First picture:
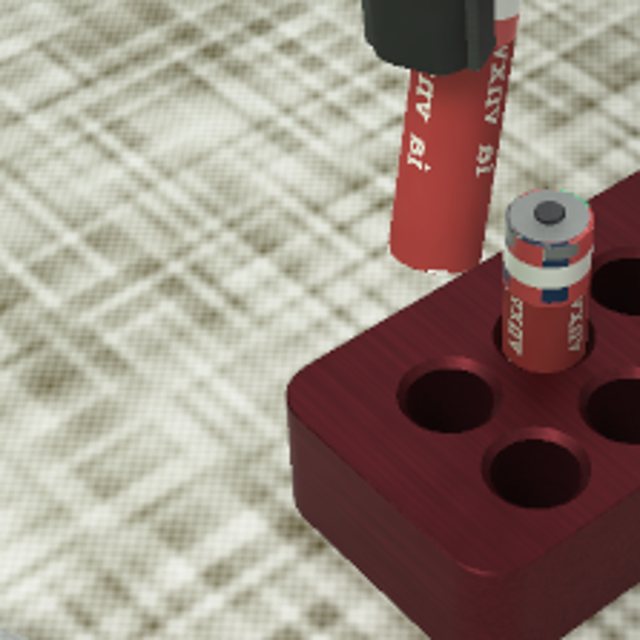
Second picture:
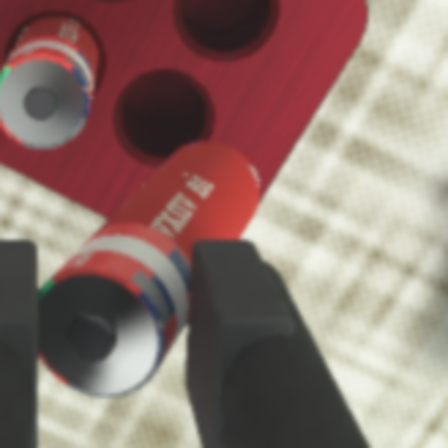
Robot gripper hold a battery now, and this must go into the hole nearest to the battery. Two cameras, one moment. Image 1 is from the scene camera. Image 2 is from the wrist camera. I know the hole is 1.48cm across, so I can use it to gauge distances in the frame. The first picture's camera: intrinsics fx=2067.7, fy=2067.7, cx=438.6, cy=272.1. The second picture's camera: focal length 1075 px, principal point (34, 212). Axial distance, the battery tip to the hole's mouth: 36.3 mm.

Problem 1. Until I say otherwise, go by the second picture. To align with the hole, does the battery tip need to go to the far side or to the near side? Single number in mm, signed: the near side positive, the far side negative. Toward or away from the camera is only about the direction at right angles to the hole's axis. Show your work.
The second picture: tip at (209, 190), hole at (163, 119)
The first picture: tip at (434, 253), hole at (449, 394)
Let g be the gap along the axis, d the offset away from the second picture's camera, and s the offset to the right in the second picture
s ≈ 5.6 mm
In the second picture it looks 10.4 mm out along the axis: 0.27 g + 0.96 d - 0.05 s = 10.4
In the first picture it looks 21.3 mm out along the axis: 0.69 g + 0.17 d - 0.7 s = 21.3
Solving: g = 36.3 mm, d = 0.9 mm
So: 0.9
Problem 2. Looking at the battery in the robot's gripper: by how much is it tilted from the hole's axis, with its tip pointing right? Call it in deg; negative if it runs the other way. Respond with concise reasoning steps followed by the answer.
Tip at (209, 190)
50 mm back along its center line: (94, 334)
If it were straight, that would be at (239, 360)
The difference has a component of 140.9 px left
At about 10.27 px/mm, that's 140.9 / 10.27 = 13.7 mm
Its tail end leans asin(13.7 / 50) = 16° that way, so its tip points right
So: 16
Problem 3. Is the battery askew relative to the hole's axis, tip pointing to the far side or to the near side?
Far side
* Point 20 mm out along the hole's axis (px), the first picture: (449, 306)
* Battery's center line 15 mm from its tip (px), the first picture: (447, 163)
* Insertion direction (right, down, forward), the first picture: [0.00, 0.73, 0.68]
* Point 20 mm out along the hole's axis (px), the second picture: (166, 153)
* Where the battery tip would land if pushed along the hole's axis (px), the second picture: (197, 120)
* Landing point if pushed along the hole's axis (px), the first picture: (435, 417)
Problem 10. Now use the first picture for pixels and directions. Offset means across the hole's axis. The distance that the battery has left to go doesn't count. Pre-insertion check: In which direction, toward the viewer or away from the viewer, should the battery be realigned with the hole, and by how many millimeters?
Away from the viewer, 5.2 mm
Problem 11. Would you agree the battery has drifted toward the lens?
Yes
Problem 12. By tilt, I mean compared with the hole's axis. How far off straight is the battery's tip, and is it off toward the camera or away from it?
15°, toward the camera
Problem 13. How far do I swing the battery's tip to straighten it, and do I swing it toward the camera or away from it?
15°, away from the camera
